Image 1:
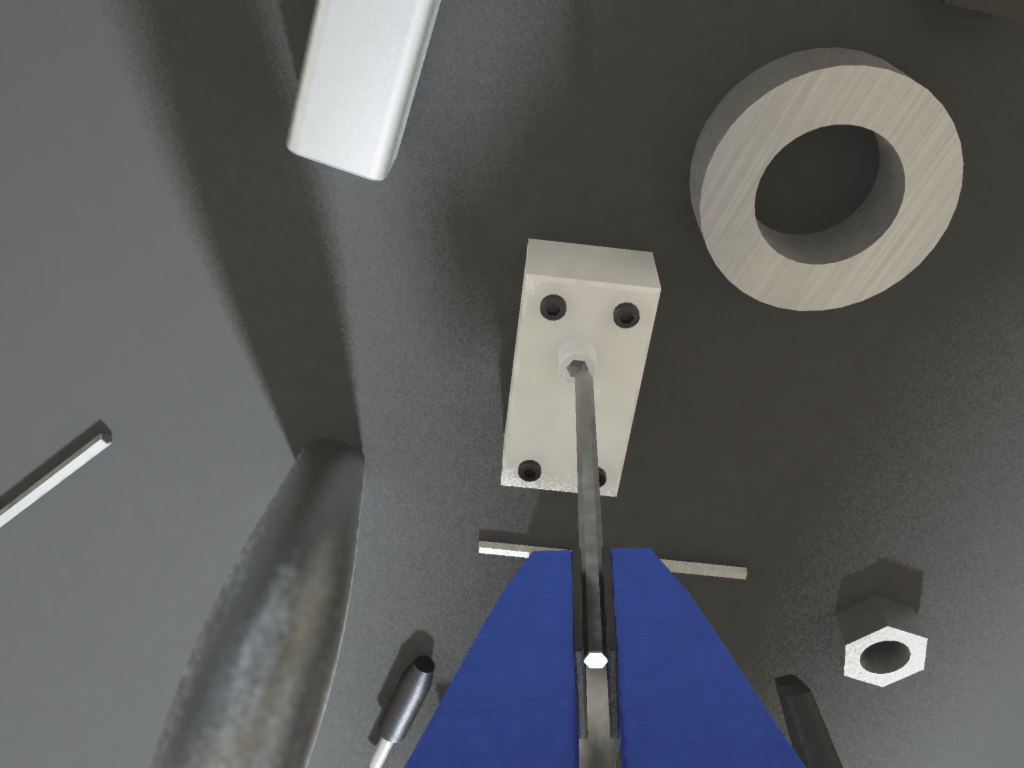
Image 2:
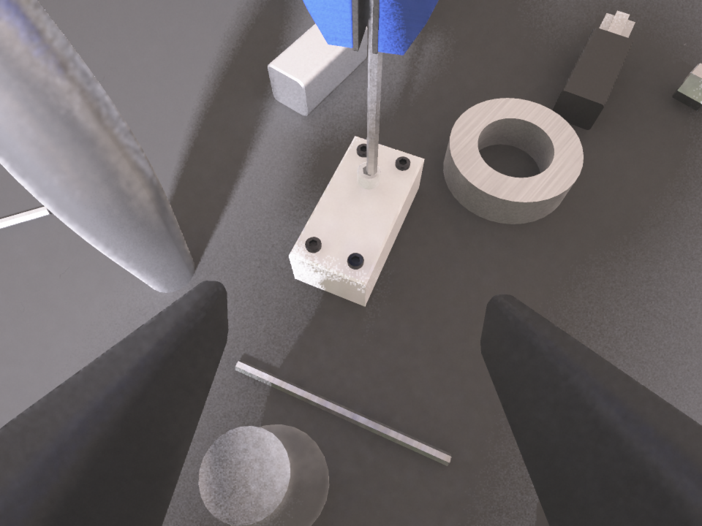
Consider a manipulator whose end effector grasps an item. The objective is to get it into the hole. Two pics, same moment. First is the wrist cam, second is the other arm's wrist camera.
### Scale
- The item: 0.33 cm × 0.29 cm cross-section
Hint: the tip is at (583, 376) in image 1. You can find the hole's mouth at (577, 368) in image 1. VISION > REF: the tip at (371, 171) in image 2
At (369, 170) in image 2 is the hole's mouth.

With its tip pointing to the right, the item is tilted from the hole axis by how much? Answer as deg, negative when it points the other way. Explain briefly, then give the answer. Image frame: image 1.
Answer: Tip at (583, 376)
50 mm back along its center line: (592, 568)
If it were straight, that would be at (596, 573)
The difference has a component of 4.0 px to the left
At about 7.46 px/mm, that's 4.0 / 7.46 = 0.5 mm
Its back end leans asin(0.5 / 50) = 1° that way, so its tip points to the right
Answer: 1
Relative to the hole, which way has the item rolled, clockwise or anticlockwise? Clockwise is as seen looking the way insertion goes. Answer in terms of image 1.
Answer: Anticlockwise
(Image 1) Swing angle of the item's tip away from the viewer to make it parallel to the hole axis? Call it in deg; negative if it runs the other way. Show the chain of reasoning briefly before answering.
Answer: If it were straight, the item would be seen about 32° from end-on
It's seen about 31° from end-on
Its back end leans 32 - 31 = 1° toward the viewer, so its tip points away from the viewer
Answer: -1
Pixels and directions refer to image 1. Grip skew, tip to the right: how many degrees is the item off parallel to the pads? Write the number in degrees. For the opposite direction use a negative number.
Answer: 0
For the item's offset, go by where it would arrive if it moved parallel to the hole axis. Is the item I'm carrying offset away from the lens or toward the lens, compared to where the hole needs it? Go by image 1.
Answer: It's offset away from the lens.
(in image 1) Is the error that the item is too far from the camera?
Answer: Yes
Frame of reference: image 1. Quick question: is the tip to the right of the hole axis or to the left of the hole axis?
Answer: Right
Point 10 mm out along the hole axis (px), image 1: (579, 398)
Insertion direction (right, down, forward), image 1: [0.03, -0.53, 0.85]
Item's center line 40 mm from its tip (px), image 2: (375, 61)
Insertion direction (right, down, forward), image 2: [0.01, 0.45, 0.90]
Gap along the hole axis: 1.0 mm
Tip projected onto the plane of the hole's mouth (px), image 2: (371, 173)
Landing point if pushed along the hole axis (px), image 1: (583, 373)
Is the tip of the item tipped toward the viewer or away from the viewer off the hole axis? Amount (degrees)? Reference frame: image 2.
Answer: Toward, 1°
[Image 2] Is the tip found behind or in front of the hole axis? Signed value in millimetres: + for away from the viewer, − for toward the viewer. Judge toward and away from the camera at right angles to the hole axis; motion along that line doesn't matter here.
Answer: -1.3
